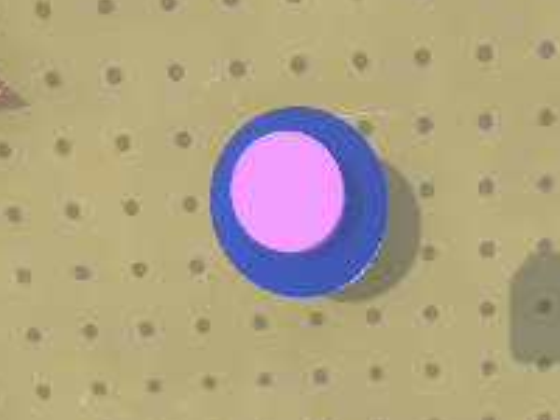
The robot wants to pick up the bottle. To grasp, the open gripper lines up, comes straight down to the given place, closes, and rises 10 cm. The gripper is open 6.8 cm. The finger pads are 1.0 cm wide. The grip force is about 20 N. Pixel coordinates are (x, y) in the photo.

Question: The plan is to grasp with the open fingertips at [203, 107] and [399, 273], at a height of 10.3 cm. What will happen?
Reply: It's held firmly, and lifts cleanly.
